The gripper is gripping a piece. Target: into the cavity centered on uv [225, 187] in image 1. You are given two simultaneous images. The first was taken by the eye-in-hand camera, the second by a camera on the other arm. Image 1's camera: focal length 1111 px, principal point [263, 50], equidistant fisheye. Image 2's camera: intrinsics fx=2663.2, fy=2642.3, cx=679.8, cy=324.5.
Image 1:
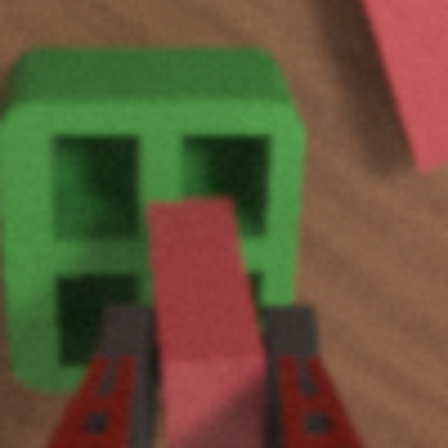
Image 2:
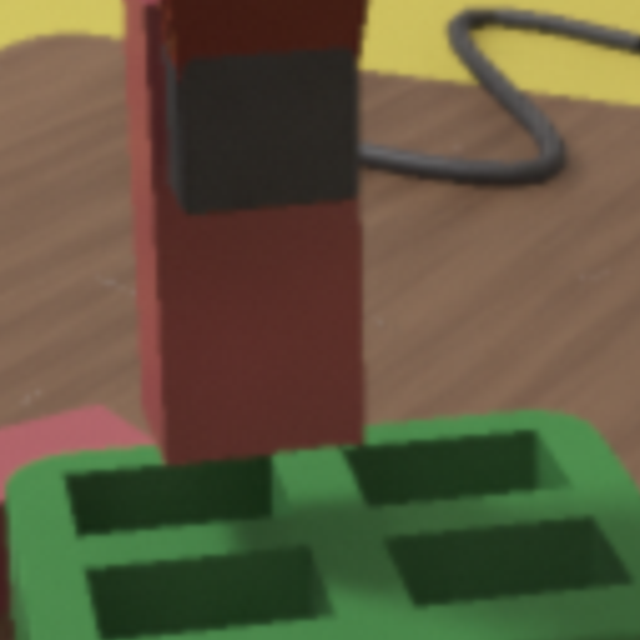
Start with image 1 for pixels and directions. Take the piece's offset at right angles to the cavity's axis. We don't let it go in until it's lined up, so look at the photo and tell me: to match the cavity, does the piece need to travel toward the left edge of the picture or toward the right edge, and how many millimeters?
Toward the right edge, 9.4 mm

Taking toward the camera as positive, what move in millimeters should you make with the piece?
6.6 mm
